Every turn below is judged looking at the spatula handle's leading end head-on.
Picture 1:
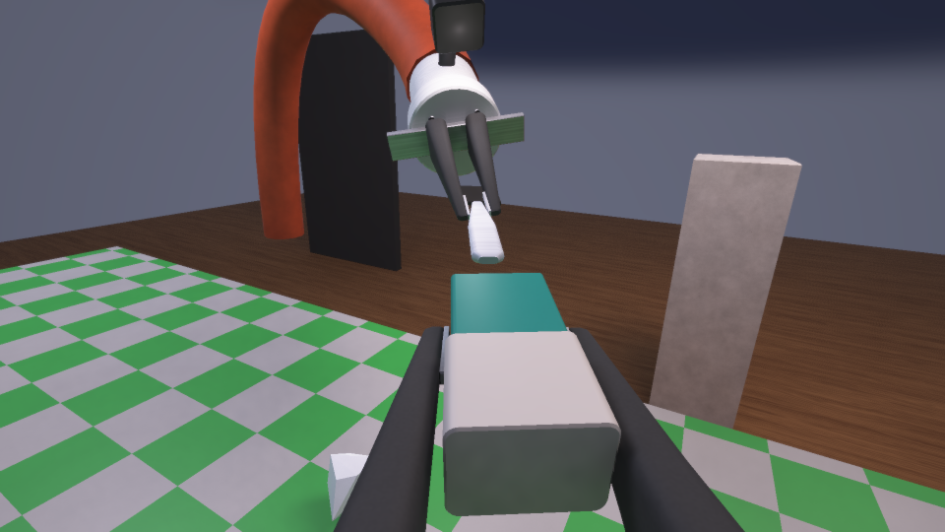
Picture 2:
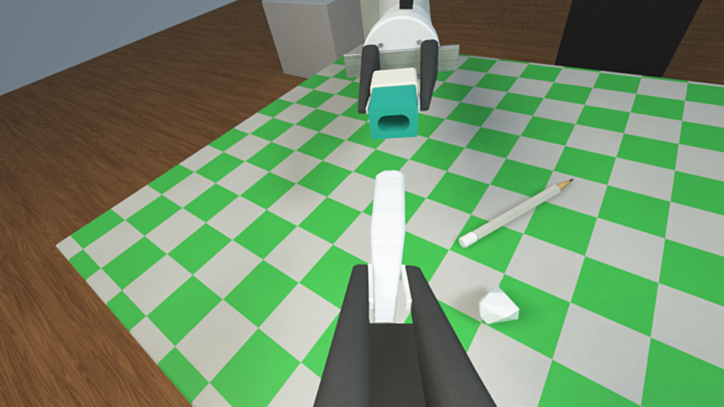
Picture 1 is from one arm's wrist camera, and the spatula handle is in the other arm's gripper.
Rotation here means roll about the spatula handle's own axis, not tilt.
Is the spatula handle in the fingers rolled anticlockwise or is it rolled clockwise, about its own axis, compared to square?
Clockwise
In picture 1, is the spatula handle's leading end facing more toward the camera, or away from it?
Toward
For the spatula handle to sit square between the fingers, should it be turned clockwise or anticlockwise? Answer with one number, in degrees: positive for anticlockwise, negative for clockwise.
+8.5
